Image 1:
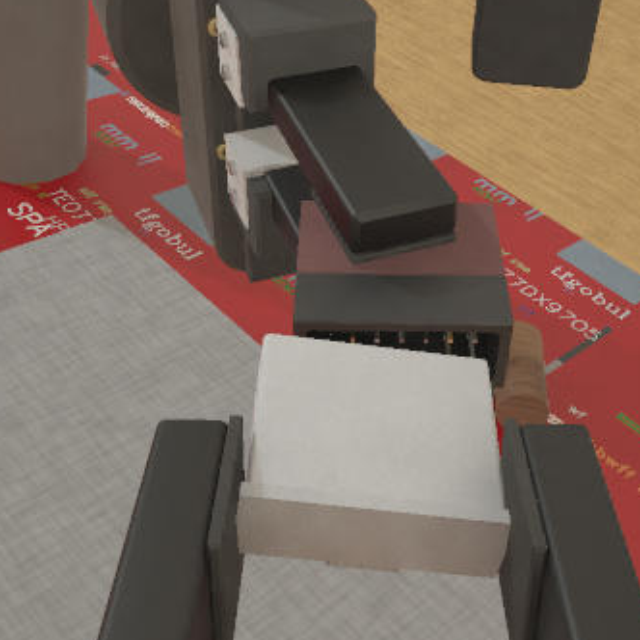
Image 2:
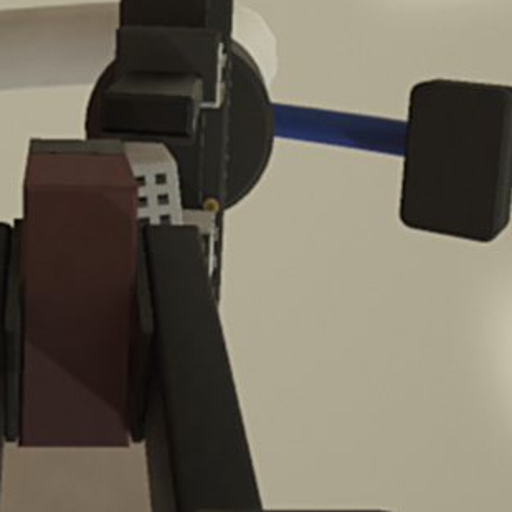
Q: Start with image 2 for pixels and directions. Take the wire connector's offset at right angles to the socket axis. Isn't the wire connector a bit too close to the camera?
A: No
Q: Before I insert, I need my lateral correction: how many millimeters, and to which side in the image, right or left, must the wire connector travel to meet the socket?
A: 15.5 mm, left
